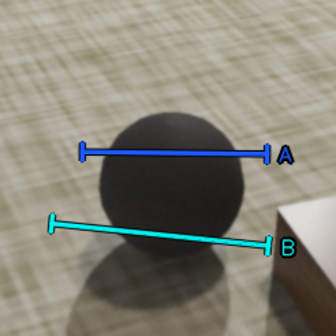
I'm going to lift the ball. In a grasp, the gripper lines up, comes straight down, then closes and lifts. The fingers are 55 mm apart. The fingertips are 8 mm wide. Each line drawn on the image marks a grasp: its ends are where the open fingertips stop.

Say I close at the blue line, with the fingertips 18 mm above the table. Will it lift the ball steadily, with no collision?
No.
